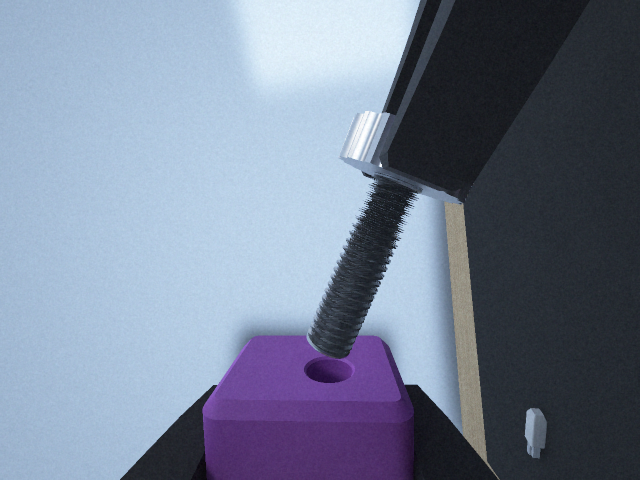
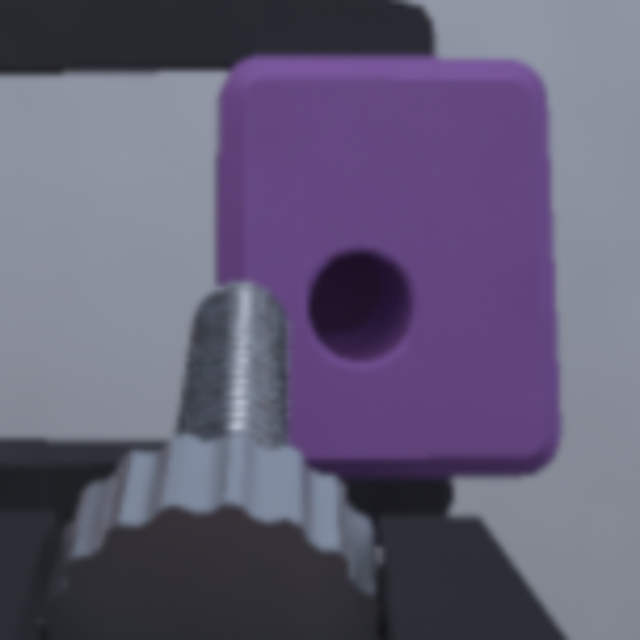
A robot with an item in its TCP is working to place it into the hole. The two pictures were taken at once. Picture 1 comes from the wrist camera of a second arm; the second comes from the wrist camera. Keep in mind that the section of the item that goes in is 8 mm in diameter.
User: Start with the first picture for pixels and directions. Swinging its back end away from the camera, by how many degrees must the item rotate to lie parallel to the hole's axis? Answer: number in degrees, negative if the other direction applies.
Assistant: 6

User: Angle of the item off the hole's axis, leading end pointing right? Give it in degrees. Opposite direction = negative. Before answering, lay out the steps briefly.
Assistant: Leading end at [327, 344]
20 mm back along its center line: [375, 234]
If it were straight, that would be at [325, 224]
The difference has a component of 48.9 px right
At about 6.38 px/mm, that's 48.9 / 6.38 = 7.7 mm
Its back end leans asin(7.7 / 20) = 23° that way, so its leading end points left
So: -23

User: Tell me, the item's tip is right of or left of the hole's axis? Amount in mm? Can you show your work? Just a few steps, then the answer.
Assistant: Leading end at [327, 344], hole at [329, 368]
Gap along the axis ≈ 10.5 mm
Pushed straight in, it lands at [328, 403]
Its miss has a component of 1.3 px left
Scale that way ≈ 5.29 px/mm
Offset = 1.3 / 5.29 = 0.2 mm
So: Left, 0.2 mm

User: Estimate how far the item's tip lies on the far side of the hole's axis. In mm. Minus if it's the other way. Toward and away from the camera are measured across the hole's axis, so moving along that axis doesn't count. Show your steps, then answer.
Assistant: Leading end at [327, 344], hole at [329, 368]
Gap along the axis ≈ 10.5 mm
Pushed straight in, it lands at [328, 403]
Its miss has a component of 34.8 px towards the camera
Scale that way ≈ 3.08 px/mm
Offset = 34.8 / 3.08 = 11.3 mm
So: -11.3
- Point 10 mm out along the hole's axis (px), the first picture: [328, 321]
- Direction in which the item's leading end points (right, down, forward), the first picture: [-0.36, 0.91, 0.18]
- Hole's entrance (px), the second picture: [360, 307]
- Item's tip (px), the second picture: [240, 324]
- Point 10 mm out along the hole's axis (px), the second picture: [377, 321]
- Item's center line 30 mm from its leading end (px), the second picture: [218, 595]
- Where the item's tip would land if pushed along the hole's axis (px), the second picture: [235, 309]
